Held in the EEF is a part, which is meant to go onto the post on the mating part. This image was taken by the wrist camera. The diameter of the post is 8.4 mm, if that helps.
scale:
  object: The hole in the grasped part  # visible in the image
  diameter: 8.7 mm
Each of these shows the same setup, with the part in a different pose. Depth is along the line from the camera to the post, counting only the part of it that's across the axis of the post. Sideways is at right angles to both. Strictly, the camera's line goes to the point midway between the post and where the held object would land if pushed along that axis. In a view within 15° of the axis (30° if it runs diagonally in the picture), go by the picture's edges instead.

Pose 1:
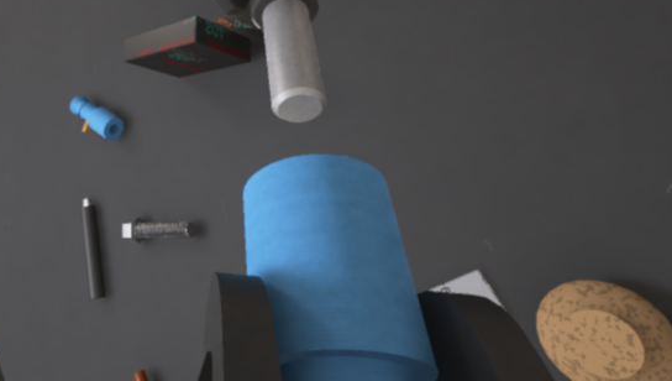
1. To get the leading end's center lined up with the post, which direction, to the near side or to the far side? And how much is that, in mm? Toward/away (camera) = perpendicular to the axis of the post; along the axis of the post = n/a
0.0 mm
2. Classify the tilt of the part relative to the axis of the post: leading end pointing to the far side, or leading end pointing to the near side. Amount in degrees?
0.0°
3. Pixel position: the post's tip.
x=299, y=108
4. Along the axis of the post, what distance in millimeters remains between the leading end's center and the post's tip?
15.0 mm

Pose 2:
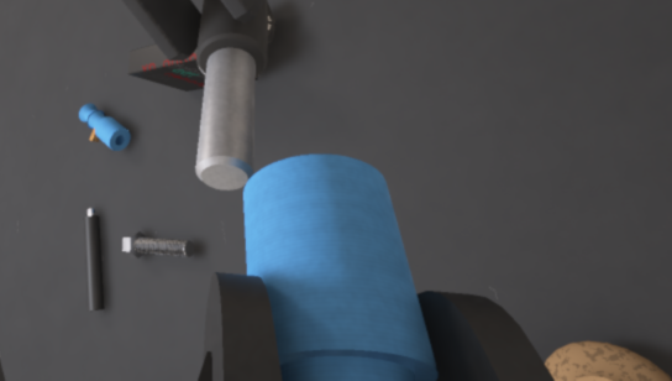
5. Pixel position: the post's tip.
x=224, y=177
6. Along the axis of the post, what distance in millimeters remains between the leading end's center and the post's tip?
1.6 mm

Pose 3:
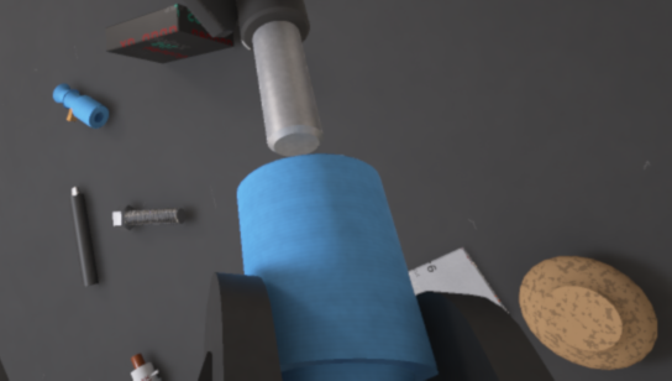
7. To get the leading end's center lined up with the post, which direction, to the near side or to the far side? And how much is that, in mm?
3.4 mm to the far side
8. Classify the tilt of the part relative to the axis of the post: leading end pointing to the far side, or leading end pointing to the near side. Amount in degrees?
0.0°
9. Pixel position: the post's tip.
x=296, y=145
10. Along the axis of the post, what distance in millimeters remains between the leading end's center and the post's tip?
9.2 mm

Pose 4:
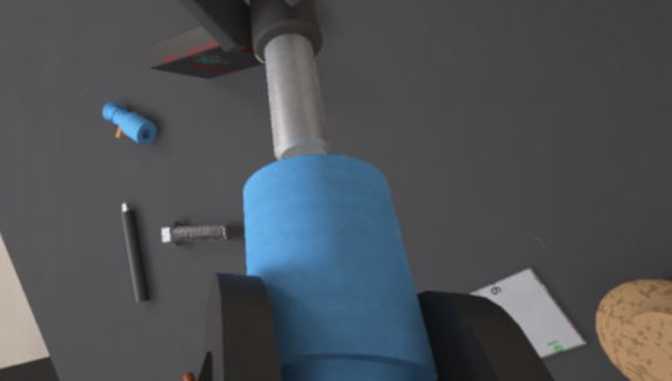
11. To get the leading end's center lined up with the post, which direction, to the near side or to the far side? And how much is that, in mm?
4.1 mm to the far side
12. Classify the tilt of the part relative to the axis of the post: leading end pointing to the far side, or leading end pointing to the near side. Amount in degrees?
0.0°
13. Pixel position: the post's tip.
x=303, y=156
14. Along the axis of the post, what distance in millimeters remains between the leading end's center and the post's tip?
8.2 mm

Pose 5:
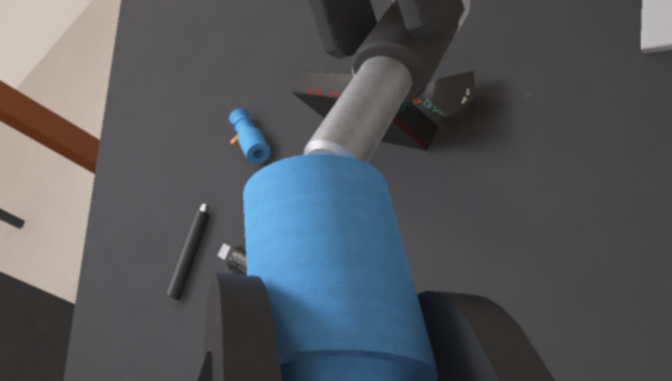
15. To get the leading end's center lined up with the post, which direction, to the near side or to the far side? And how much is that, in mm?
0.0 mm
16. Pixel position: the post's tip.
x=329, y=166
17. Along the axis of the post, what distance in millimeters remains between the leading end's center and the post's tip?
5.4 mm

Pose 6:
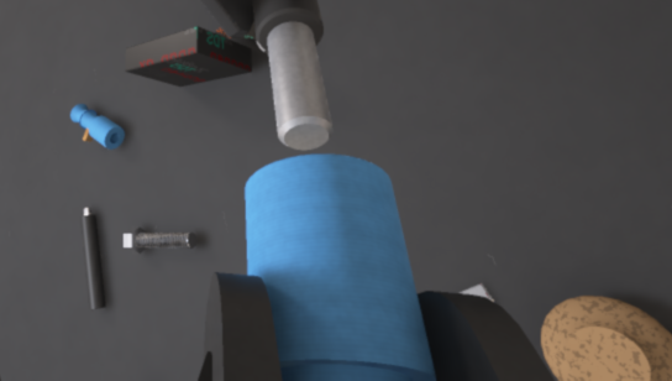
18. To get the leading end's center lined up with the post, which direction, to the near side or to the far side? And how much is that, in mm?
3.7 mm to the far side
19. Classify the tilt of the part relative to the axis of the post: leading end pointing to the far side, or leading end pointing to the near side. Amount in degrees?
4.8° to the near side
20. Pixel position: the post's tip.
x=306, y=137
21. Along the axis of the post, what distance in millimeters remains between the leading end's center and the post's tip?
11.5 mm

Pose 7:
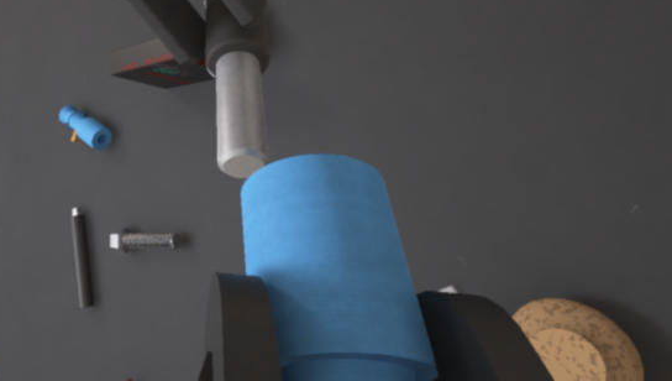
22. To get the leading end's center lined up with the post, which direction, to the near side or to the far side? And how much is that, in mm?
7.4 mm to the far side
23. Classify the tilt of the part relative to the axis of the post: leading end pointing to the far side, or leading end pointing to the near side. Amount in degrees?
0.9° to the near side
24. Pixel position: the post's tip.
x=243, y=167
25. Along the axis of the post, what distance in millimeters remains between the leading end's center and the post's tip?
9.5 mm

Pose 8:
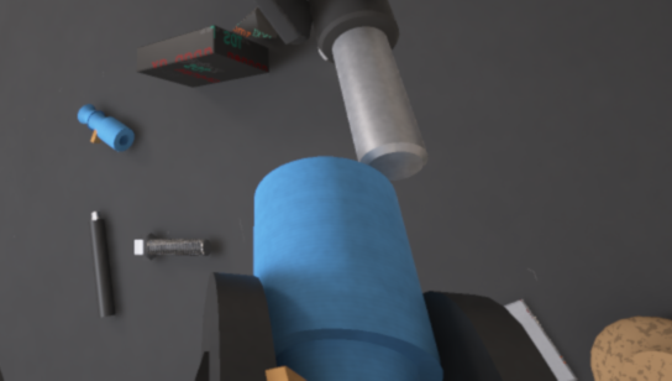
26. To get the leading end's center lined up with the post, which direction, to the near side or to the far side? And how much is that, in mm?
3.7 mm to the near side
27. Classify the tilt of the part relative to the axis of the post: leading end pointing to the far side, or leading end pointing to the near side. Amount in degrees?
9.0° to the far side
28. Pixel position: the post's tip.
x=394, y=166
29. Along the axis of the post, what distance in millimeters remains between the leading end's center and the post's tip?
1.6 mm
